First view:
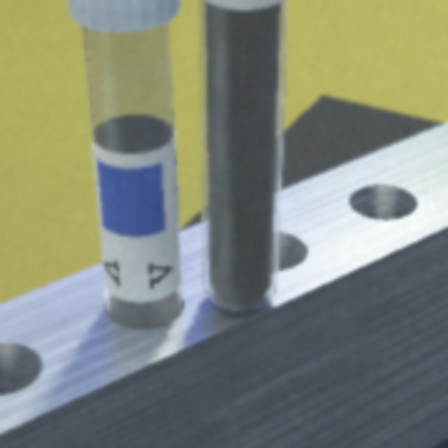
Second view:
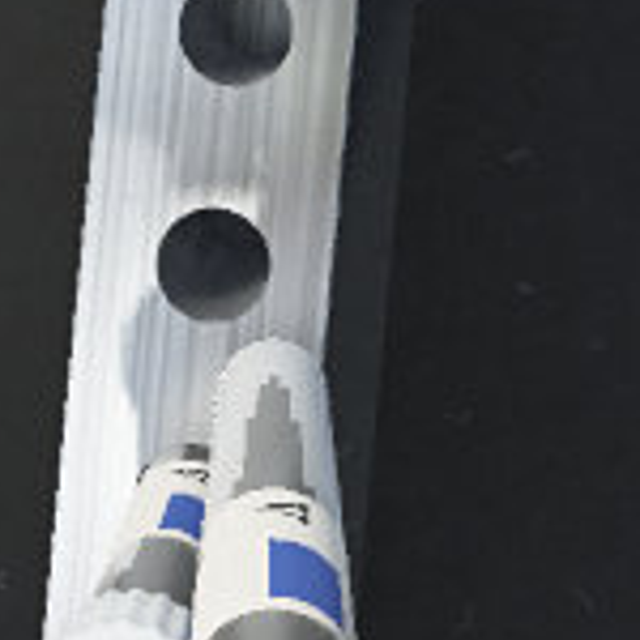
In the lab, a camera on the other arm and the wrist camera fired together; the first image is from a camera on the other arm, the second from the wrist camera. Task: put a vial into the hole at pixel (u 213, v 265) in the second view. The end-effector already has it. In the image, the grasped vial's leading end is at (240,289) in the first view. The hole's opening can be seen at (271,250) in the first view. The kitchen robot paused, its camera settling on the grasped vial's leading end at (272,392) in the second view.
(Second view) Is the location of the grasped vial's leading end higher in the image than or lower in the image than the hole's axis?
lower
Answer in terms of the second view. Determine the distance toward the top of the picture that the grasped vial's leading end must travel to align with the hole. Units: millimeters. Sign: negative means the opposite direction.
12.8
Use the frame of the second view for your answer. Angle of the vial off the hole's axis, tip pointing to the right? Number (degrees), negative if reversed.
-3
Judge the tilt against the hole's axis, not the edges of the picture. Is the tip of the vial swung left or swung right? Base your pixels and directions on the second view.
It's swung left.
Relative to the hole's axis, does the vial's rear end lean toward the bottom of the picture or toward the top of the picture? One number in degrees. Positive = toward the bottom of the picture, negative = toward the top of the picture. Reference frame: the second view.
2
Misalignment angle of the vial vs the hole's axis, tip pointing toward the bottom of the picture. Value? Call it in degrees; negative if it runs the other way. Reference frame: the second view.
-2
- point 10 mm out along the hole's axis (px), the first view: (271,198)
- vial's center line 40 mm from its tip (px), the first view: (242,55)
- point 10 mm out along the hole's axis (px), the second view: (204,282)
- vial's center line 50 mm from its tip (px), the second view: (272,564)
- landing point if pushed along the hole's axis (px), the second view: (273,388)
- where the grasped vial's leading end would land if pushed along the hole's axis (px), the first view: (240,299)
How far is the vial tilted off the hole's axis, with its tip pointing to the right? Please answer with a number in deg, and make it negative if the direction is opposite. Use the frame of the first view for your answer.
-1
